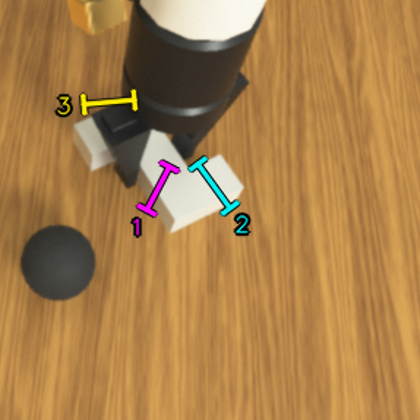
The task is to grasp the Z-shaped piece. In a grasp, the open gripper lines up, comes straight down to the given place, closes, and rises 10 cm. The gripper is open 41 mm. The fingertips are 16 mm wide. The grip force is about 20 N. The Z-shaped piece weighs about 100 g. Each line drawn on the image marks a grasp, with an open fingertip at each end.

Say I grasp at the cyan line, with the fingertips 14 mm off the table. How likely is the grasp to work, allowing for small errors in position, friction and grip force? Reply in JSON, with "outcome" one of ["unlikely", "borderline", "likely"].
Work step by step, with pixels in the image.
Open fingertips: [197, 164] and [230, 208]
Way in: clear.
The fingers overlap it by 10 mm from their tips.
Width at the pads: 29 mm
Once gripped, the pads press on it head-on.
Weight: about 100 g
Center of mass: [154, 163], 46 mm horizontally from the middle of where it's gripped
The pads can hold that.
Answer: {"outcome": "likely"}
